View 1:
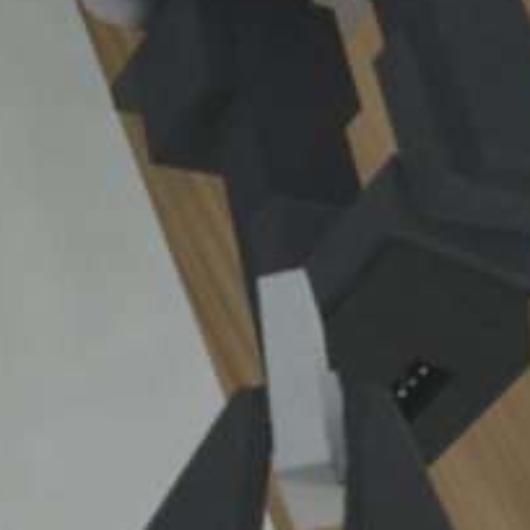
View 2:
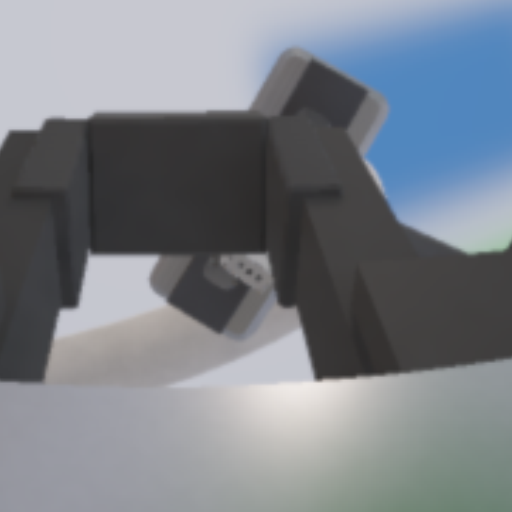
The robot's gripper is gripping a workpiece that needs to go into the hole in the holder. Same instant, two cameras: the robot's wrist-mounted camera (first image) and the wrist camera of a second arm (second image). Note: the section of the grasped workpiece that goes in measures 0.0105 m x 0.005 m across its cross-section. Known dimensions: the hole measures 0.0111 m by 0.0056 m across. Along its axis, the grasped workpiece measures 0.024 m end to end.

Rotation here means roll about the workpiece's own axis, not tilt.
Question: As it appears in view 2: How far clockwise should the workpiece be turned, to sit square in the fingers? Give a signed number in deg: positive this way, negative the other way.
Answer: -8
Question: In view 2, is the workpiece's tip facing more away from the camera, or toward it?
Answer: Toward
